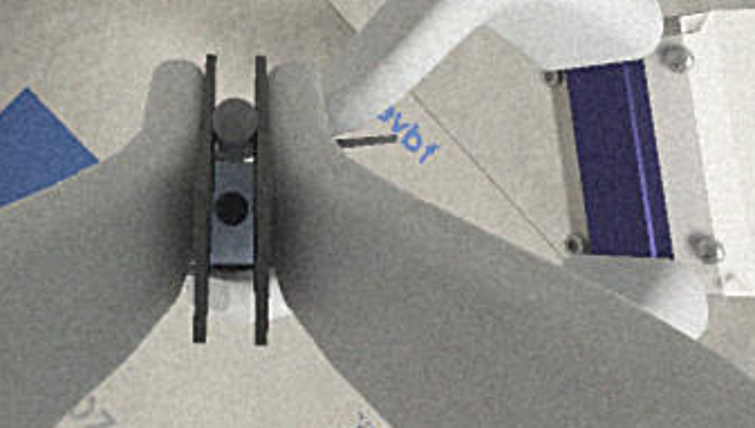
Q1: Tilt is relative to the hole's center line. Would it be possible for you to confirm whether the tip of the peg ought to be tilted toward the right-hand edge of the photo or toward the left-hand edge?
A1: It ought to be tilted toward the right-hand edge.
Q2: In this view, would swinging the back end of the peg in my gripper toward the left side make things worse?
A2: No
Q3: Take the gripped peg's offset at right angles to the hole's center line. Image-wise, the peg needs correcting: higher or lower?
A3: Lower
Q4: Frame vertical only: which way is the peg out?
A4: Toward the top
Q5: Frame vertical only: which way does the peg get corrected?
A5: Toward the bottom
